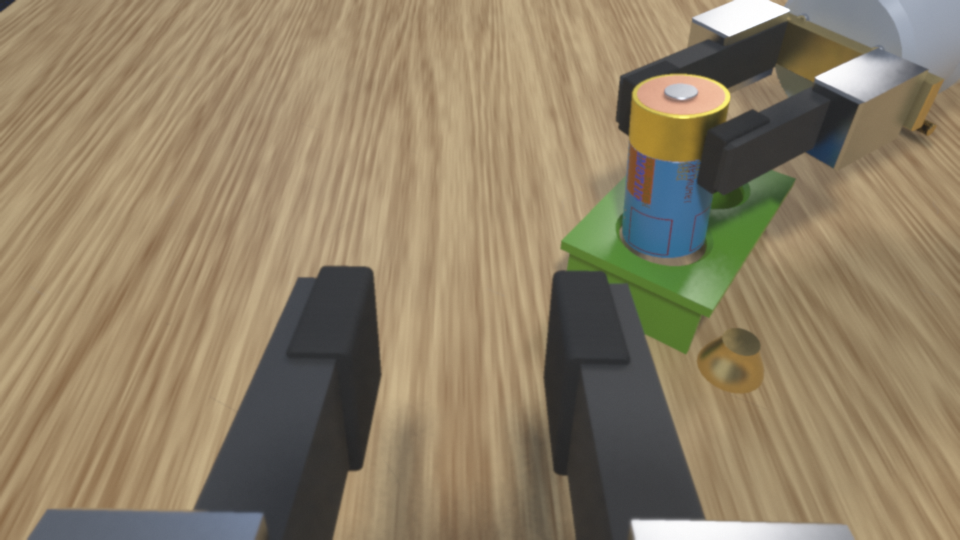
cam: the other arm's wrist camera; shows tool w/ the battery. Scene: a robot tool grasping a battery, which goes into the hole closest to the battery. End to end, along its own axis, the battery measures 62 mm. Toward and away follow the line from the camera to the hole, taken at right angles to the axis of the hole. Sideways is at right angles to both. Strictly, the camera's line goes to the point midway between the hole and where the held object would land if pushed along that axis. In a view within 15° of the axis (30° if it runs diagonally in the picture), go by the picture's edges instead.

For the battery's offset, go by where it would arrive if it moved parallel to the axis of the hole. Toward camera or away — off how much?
2 mm toward the camera.
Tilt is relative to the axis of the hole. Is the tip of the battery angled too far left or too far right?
Too far right
